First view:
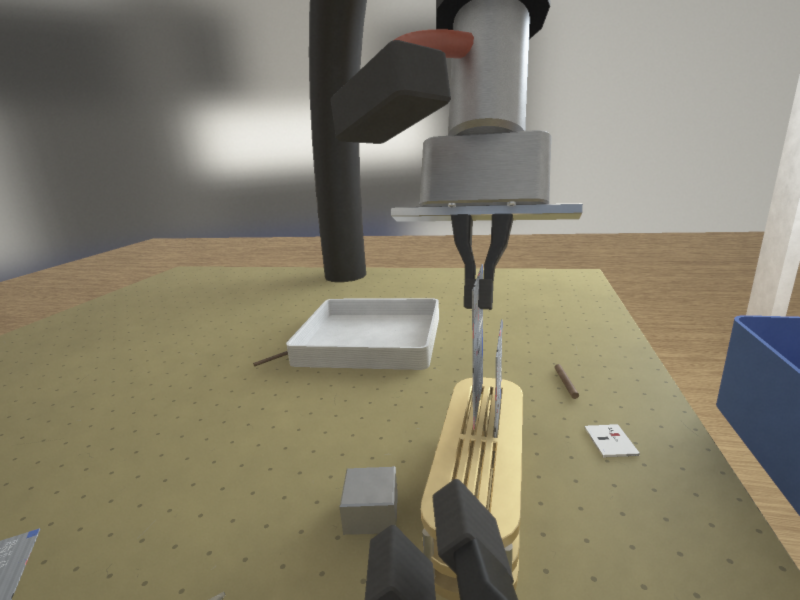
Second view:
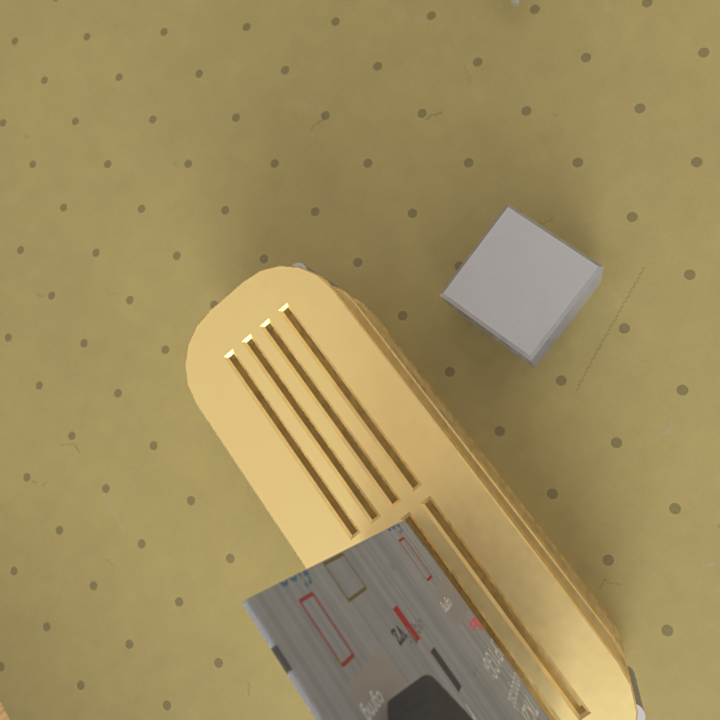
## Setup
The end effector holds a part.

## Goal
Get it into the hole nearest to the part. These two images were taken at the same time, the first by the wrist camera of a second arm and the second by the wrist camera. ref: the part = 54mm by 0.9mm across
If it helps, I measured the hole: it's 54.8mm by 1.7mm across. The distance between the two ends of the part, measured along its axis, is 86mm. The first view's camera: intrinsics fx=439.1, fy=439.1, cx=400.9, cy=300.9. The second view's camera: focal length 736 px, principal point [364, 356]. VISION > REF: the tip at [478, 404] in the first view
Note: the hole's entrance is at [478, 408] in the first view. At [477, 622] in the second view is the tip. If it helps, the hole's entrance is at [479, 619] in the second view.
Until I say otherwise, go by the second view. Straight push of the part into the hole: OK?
Yes. It's lined up and straight, so push it straight in.
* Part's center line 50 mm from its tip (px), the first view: [478, 333]
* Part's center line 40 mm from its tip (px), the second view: [448, 680]
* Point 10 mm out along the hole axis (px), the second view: [473, 630]
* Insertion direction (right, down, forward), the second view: [0.27, 0.11, 0.96]
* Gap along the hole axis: 3 mm
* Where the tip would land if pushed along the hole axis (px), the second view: [479, 619]
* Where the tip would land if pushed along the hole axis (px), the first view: [478, 408]
